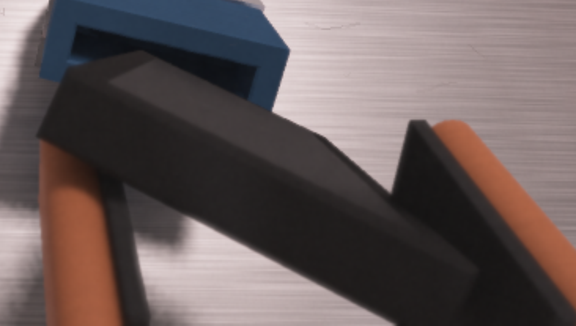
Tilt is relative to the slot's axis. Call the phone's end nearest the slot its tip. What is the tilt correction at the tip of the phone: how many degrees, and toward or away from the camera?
19° toward the camera
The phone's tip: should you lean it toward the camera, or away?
toward
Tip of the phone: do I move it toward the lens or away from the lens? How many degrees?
Toward the lens, 19°
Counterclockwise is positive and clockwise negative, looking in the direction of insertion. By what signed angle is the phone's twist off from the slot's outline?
-10°
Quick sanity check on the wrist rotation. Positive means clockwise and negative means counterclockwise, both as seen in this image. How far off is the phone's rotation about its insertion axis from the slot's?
10°
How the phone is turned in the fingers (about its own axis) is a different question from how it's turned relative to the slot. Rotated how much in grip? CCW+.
-25°
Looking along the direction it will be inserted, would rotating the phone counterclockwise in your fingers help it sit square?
Yes
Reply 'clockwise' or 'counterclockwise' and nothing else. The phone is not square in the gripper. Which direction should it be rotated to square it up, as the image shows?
counterclockwise
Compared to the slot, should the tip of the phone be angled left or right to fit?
Left.
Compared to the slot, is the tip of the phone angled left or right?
Right.
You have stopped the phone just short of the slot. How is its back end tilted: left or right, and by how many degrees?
Left, 2°
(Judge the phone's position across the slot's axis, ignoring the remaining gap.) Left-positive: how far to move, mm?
10.3 mm
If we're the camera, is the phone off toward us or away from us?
away from us
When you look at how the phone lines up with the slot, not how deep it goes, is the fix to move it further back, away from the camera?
No
